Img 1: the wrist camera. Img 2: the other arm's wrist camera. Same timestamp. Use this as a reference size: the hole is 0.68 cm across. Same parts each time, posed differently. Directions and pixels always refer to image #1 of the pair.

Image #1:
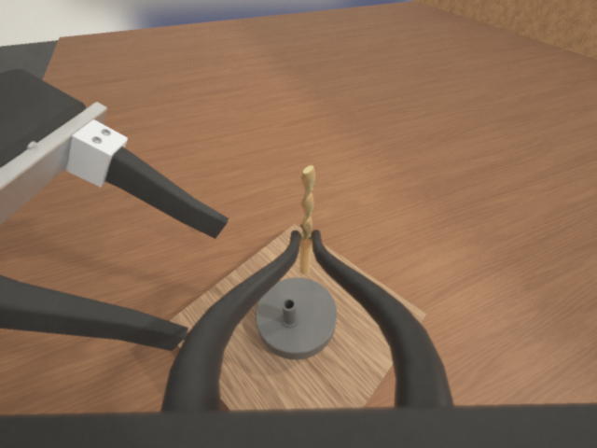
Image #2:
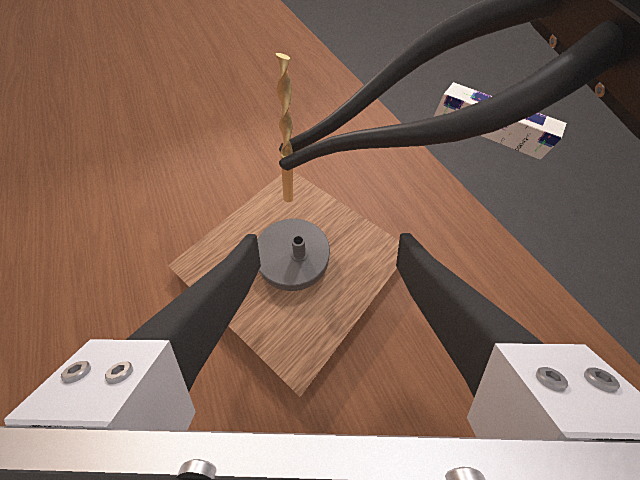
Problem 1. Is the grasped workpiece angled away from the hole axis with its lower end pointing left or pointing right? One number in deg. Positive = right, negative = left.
-1
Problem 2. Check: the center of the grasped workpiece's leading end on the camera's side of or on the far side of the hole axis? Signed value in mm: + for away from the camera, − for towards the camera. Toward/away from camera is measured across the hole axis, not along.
4
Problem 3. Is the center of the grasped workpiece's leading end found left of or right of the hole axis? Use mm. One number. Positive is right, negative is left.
11
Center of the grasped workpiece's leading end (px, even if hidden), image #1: (304, 270)

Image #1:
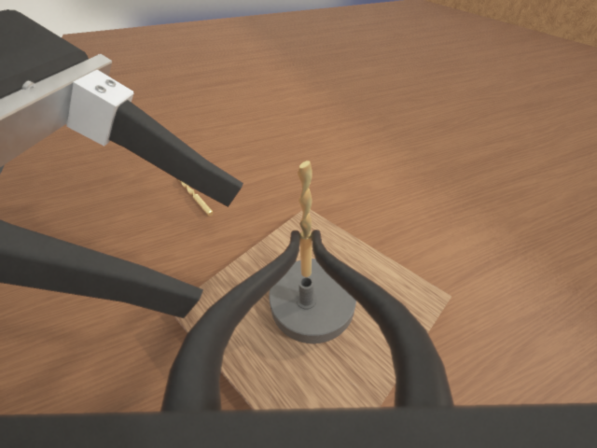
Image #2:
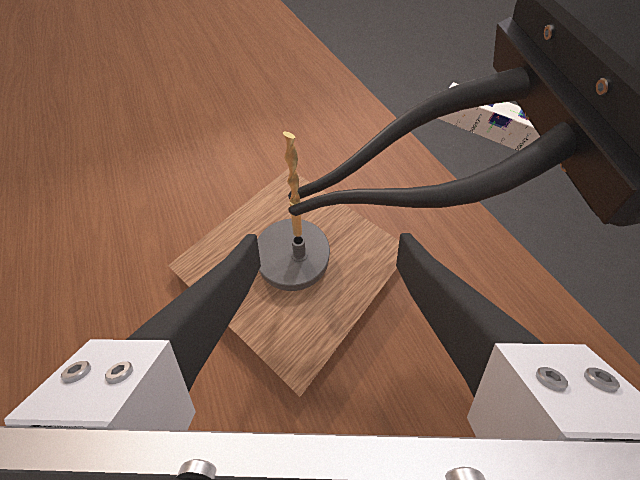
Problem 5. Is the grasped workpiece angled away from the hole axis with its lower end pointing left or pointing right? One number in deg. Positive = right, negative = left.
0
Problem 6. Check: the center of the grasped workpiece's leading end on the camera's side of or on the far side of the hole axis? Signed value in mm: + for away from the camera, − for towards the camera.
0
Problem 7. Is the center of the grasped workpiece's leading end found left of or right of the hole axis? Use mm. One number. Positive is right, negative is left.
0
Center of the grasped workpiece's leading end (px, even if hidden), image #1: (306, 273)

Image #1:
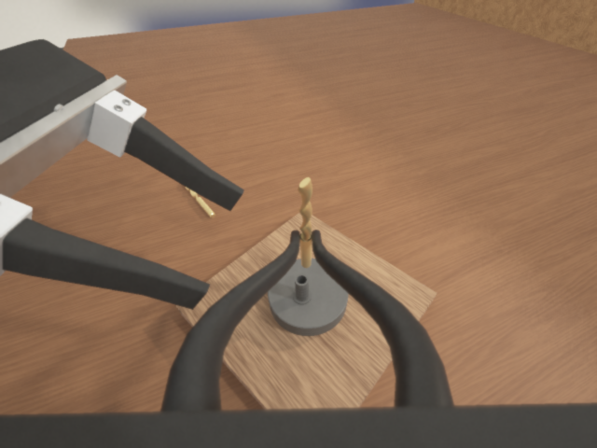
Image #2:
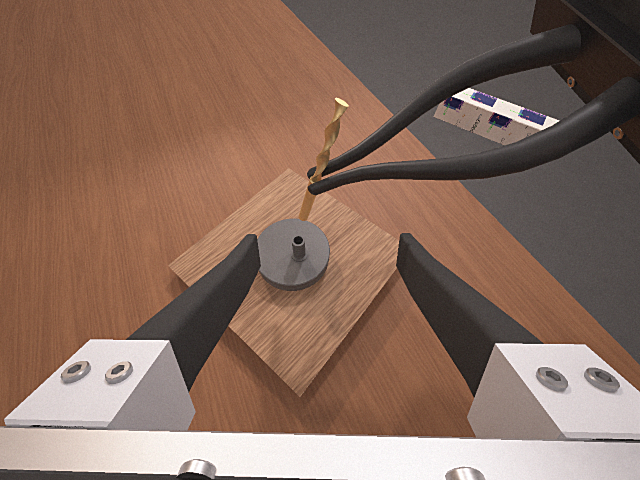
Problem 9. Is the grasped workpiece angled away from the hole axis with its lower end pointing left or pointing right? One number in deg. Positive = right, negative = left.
0
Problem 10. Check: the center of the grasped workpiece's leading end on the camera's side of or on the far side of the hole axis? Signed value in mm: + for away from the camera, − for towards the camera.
-4
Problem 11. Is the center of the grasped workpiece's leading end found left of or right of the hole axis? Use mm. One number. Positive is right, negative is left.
3
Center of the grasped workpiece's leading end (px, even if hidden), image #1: (306, 263)

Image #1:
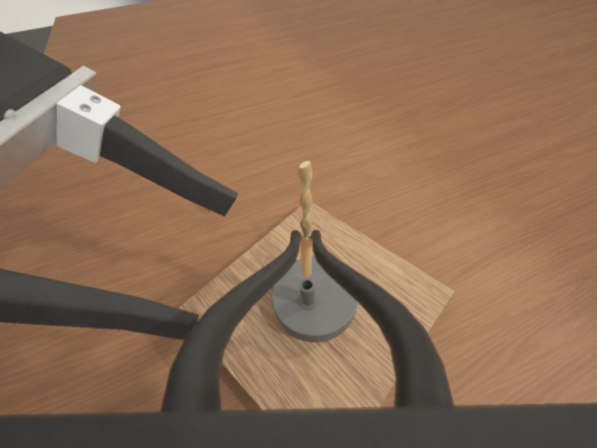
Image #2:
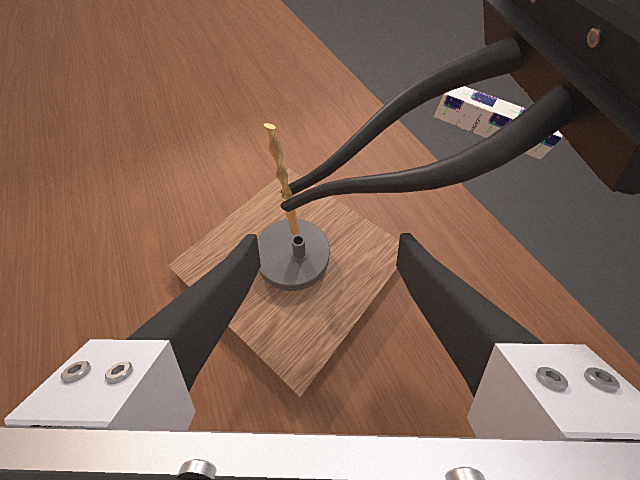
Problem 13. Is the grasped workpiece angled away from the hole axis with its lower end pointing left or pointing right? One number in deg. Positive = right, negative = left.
-3
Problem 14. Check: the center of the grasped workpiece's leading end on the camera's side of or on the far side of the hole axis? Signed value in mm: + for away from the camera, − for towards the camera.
1
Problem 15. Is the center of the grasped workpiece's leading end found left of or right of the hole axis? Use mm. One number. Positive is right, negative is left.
0
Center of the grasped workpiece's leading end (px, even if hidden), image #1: (306, 273)

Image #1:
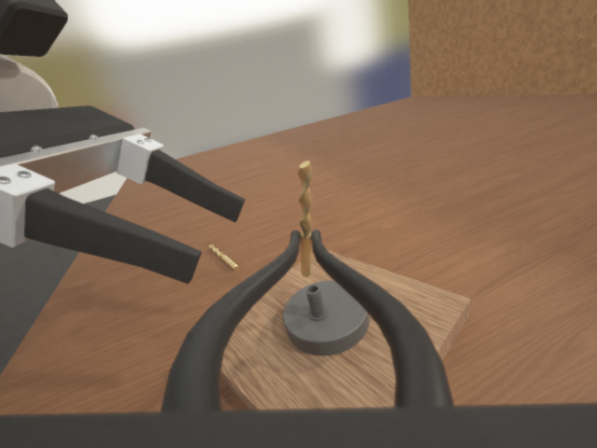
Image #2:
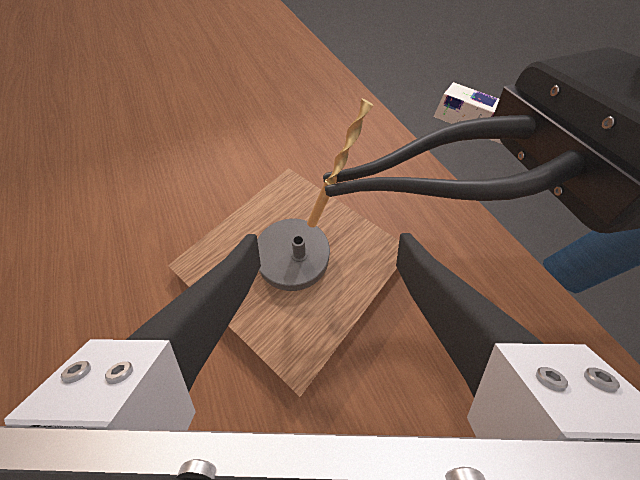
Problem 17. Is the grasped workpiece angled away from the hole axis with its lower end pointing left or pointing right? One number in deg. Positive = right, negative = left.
-7
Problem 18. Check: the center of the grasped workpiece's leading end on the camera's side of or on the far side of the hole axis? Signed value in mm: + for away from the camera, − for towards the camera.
-9
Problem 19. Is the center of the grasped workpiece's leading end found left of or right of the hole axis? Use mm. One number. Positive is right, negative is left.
-2
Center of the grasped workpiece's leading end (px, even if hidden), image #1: (306, 273)
